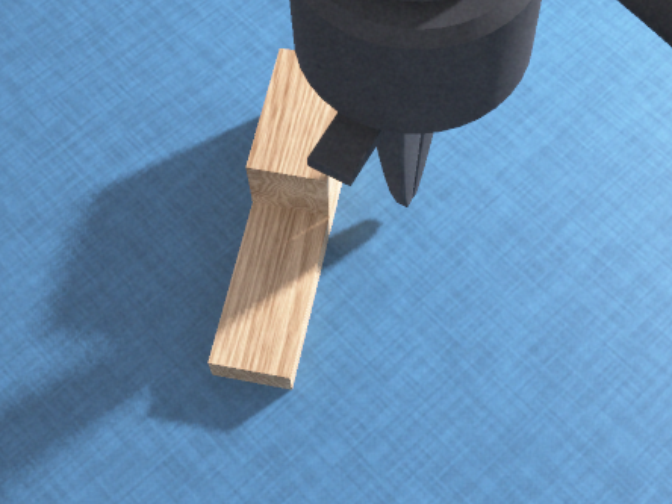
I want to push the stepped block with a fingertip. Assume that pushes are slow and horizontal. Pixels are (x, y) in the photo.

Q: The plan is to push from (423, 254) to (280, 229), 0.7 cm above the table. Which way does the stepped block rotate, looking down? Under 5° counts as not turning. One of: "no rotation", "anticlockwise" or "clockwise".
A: clockwise

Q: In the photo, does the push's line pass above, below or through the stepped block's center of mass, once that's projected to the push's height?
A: Below it

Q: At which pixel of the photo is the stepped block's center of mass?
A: (296, 181)
